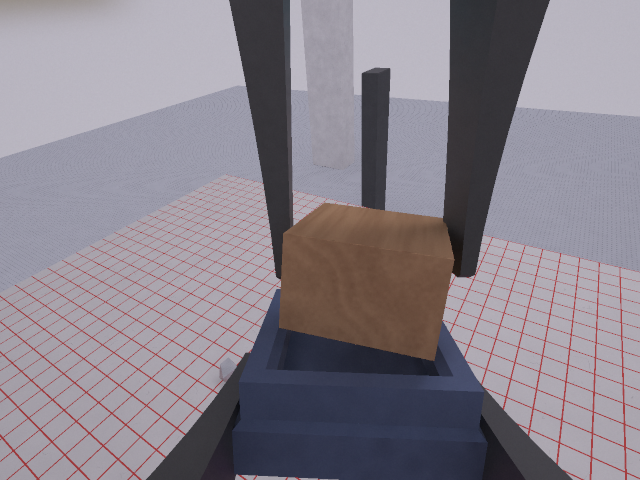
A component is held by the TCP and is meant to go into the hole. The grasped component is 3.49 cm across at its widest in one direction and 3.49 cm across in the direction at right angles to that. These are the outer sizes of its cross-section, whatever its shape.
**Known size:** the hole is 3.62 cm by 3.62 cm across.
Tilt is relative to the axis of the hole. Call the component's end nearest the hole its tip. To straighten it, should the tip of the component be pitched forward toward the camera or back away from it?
The tip should be pitched forward toward the camera.

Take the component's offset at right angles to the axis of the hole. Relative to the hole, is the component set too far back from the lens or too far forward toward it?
Too far back from the lens, 1 mm.

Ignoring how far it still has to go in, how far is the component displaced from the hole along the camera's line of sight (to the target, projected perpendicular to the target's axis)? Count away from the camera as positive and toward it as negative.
+1 mm

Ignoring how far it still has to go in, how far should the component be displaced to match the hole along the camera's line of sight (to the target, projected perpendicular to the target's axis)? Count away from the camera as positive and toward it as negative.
-1 mm

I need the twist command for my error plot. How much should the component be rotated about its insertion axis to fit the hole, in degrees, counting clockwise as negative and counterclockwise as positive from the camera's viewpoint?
12°

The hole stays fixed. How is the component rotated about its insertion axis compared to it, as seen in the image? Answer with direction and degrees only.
clockwise 12 degrees

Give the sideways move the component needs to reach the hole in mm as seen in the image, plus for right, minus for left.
-2 mm

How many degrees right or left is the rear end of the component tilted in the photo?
4° right.

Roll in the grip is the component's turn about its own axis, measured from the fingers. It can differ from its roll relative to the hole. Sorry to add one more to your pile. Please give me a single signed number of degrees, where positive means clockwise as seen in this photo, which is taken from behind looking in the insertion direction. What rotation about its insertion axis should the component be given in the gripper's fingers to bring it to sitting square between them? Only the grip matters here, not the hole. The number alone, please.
-16
